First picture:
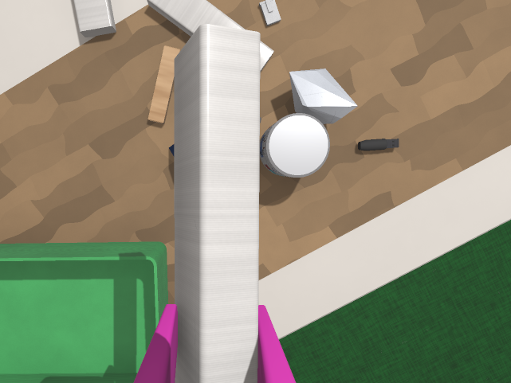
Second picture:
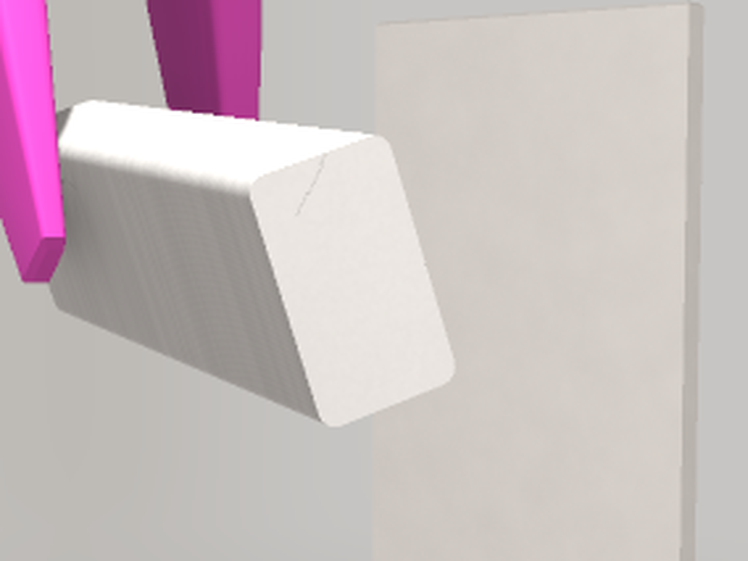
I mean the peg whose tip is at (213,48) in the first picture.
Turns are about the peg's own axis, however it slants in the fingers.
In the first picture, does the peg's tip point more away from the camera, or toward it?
Away
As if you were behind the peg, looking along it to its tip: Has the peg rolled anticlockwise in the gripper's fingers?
No
